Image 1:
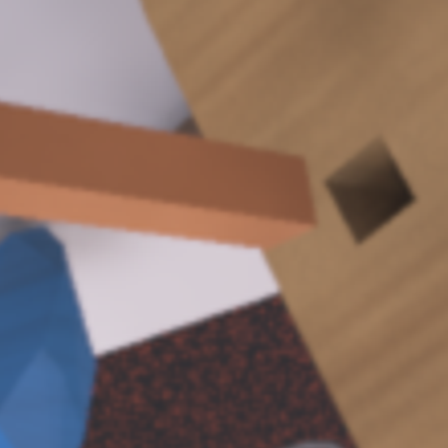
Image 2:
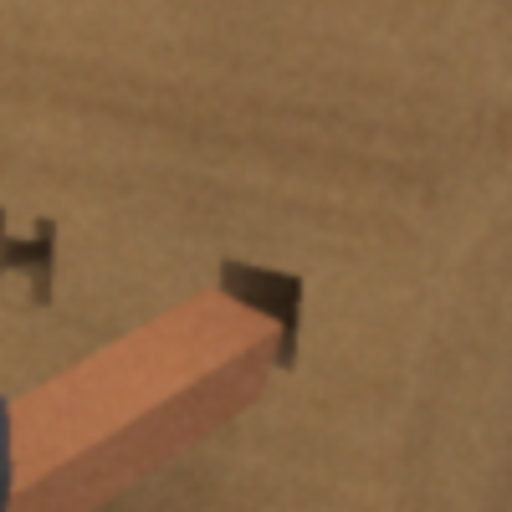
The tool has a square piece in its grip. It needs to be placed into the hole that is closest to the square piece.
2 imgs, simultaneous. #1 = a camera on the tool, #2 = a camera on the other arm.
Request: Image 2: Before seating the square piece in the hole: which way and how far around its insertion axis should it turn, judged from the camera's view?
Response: counterclockwise 15.8°
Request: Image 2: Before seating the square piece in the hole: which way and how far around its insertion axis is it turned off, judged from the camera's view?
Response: clockwise 15.8°
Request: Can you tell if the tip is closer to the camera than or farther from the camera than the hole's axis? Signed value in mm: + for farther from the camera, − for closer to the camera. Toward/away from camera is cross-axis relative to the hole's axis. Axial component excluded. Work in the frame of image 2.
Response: -3.9
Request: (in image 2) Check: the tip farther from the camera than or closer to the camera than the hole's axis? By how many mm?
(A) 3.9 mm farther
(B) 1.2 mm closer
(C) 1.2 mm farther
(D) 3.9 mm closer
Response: D
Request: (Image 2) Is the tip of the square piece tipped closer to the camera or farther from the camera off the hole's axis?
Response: Farther
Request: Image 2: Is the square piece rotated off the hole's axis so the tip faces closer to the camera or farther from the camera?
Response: Farther
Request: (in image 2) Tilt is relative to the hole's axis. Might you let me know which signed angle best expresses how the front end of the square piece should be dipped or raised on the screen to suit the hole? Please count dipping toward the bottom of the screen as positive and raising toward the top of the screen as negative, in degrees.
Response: +8.1°
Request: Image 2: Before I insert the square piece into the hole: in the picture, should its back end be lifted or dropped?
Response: Lifted
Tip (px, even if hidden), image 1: (288, 204)
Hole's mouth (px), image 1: (369, 190)
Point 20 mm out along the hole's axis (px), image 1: (258, 170)
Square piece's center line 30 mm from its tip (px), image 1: (70, 169)
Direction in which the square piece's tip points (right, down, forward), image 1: [0.80, 0.11, 0.59]
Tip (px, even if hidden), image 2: (237, 342)
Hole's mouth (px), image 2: (257, 314)
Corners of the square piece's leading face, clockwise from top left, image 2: (214, 292), (281, 325), (259, 392), (193, 358)
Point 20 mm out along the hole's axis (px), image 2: (131, 352)
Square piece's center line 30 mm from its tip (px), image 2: (68, 446)
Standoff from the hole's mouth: 9.8 mm
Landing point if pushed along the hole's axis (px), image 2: (297, 323)
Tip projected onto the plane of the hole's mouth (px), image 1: (341, 212)
